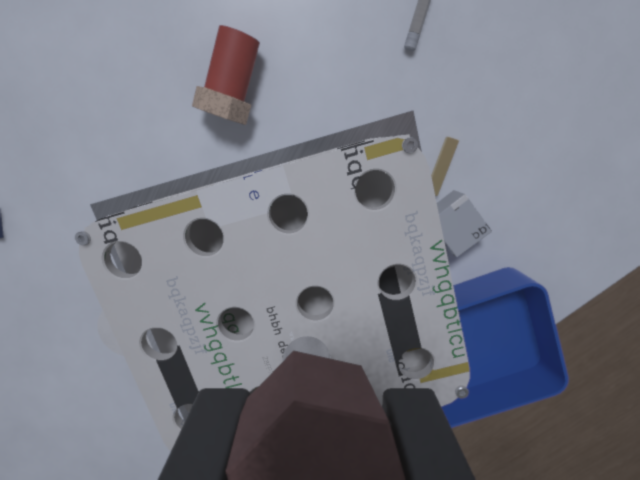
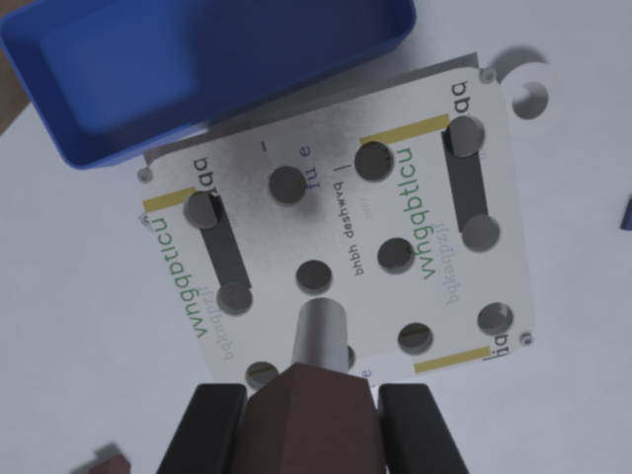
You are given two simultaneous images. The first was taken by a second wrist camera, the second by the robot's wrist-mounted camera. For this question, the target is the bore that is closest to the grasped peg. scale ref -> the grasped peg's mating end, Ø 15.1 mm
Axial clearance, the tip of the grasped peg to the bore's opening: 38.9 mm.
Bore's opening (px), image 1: [315, 304]
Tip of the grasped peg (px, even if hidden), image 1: [306, 358]
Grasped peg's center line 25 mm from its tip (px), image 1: [310, 392]
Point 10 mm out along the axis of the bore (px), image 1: [315, 314]
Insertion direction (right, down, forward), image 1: [0.00, -0.26, 0.96]
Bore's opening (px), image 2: [313, 277]
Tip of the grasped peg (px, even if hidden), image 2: [322, 315]
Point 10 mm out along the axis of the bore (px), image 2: [314, 286]
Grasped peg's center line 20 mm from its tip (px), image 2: [319, 360]
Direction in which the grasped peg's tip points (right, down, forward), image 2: [0.07, -0.44, 0.89]
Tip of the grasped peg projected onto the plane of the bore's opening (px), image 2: [320, 273]
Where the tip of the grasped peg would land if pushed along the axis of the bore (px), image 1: [308, 308]

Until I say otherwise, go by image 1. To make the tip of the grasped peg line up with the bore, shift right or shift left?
Right

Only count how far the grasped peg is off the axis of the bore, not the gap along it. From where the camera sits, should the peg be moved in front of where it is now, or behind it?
in front

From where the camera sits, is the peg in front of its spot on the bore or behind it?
behind

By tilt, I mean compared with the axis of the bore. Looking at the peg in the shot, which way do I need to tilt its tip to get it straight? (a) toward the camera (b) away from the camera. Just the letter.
a

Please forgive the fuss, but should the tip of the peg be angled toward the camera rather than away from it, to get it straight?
Yes

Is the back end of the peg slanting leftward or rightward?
It slants rightward.

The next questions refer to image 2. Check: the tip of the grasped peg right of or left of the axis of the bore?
Right

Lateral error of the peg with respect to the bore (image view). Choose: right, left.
Right
